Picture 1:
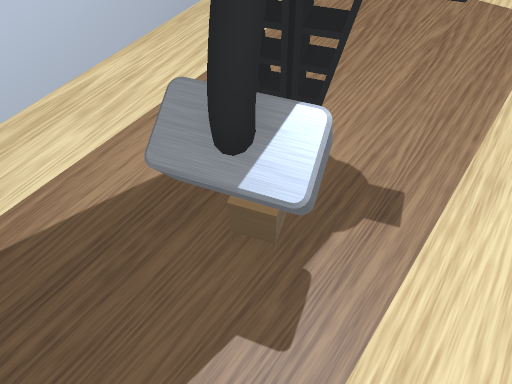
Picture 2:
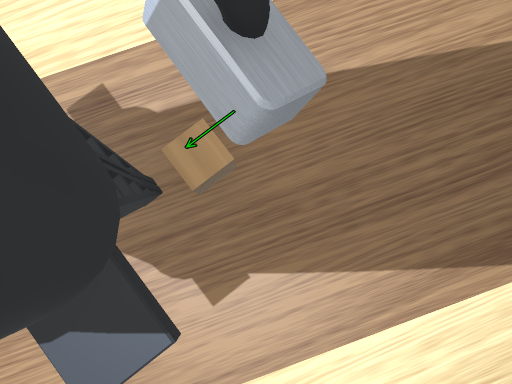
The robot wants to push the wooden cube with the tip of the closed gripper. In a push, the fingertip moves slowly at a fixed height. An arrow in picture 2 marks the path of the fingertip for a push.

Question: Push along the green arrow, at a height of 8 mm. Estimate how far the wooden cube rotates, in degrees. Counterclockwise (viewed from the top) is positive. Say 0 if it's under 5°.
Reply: 33

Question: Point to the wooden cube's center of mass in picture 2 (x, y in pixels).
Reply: (201, 158)
